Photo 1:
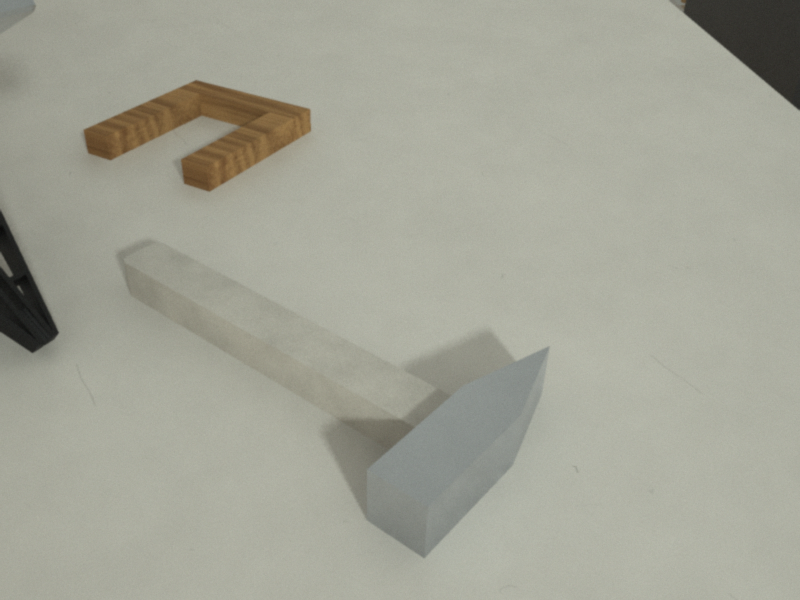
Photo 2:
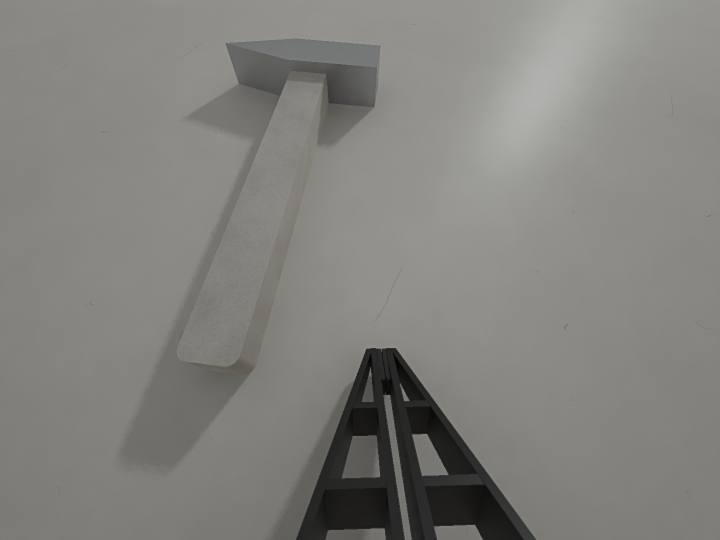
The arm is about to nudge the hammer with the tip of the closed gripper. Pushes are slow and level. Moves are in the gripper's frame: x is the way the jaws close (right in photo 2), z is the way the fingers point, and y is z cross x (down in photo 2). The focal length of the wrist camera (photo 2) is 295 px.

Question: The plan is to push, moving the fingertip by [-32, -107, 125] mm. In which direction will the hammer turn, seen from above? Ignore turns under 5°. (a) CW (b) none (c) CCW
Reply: a
